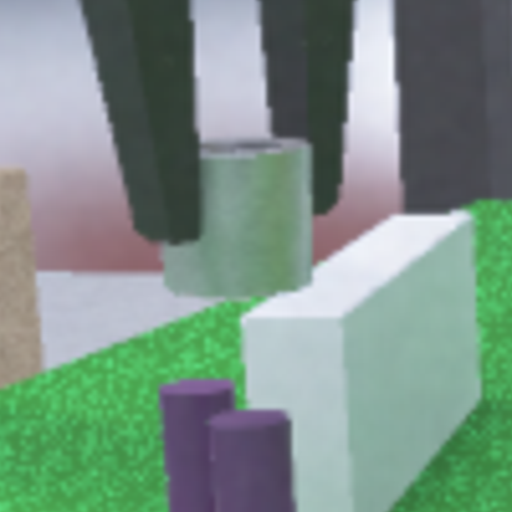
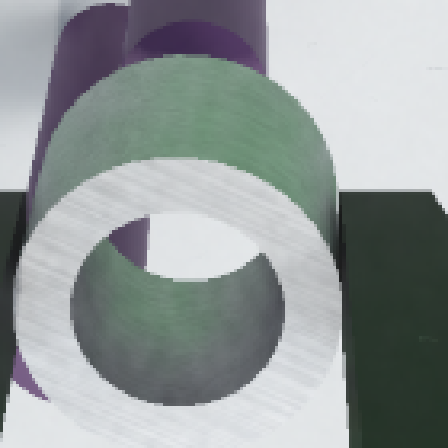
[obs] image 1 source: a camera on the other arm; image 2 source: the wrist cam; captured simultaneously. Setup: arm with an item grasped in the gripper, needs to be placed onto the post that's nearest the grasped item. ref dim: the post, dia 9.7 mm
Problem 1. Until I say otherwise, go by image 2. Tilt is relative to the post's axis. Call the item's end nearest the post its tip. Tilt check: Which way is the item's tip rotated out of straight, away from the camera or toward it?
The tip is rotated 2° away from the camera.
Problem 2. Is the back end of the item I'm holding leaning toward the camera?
Yes.
